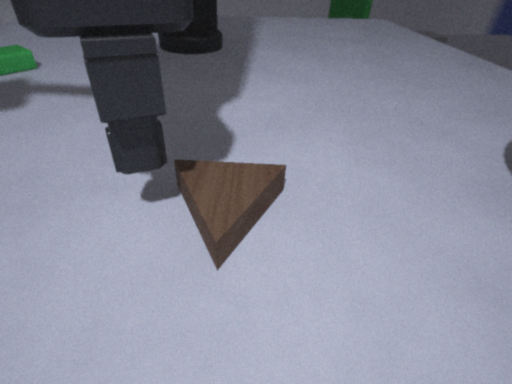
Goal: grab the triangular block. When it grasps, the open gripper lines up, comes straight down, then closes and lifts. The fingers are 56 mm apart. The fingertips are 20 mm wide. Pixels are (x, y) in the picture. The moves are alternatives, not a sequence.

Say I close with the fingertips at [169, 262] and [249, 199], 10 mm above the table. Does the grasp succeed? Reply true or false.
false

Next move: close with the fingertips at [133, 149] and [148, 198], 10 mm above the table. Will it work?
No
